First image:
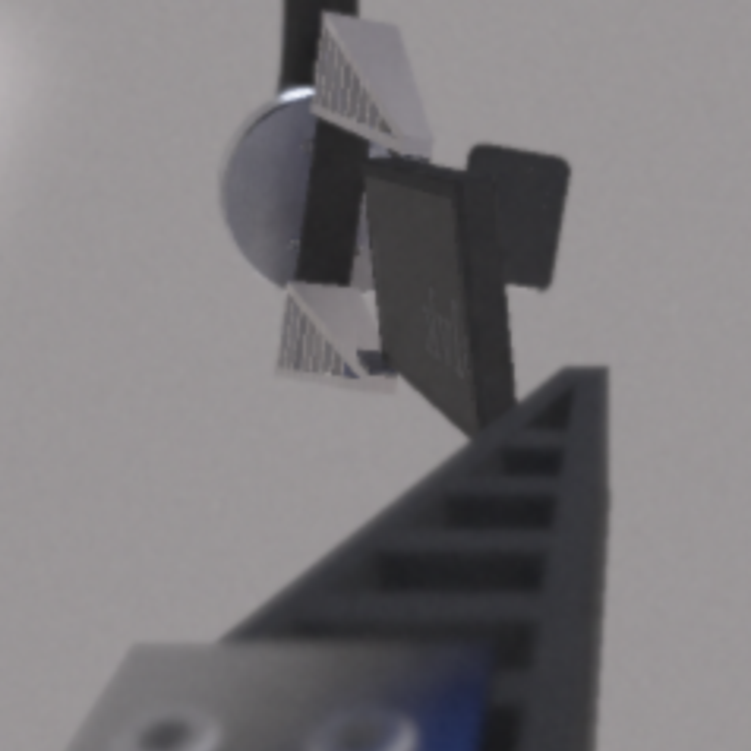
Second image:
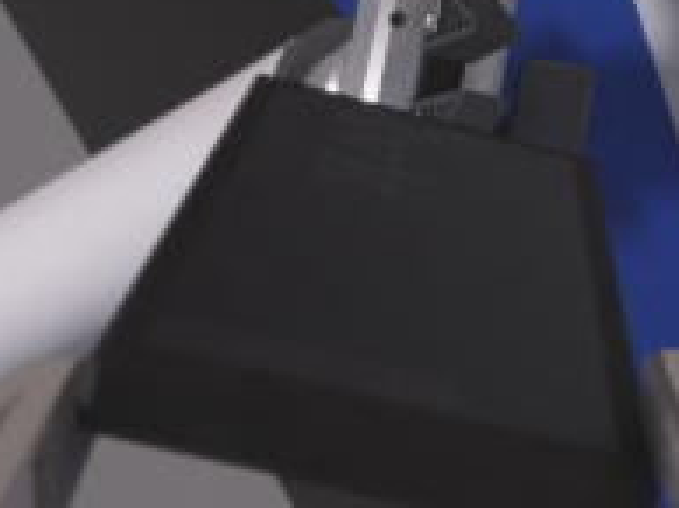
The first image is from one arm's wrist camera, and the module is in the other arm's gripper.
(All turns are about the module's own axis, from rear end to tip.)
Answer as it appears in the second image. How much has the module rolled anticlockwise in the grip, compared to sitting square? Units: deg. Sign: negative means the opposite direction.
-14

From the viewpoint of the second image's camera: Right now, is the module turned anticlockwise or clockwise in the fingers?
clockwise

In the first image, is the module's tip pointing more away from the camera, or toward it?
toward
